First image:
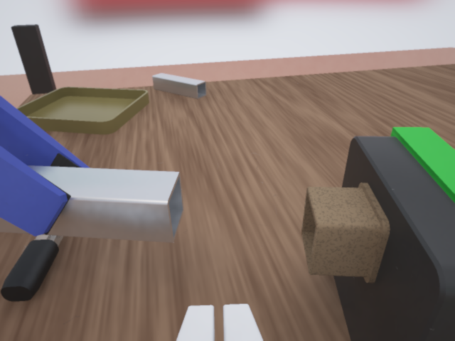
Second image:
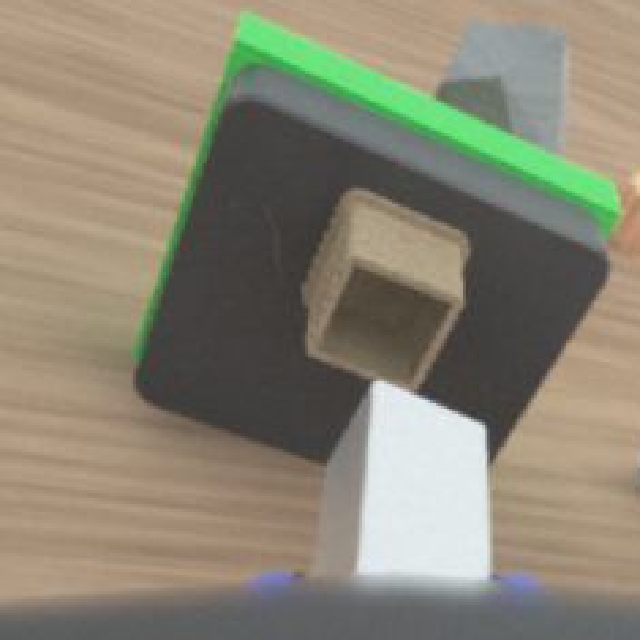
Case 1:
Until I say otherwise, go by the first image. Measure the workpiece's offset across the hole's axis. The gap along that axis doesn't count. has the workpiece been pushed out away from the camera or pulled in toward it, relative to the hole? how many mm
pulled in toward the camera, 6.5 mm
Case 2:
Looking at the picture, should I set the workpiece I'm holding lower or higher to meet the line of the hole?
lower
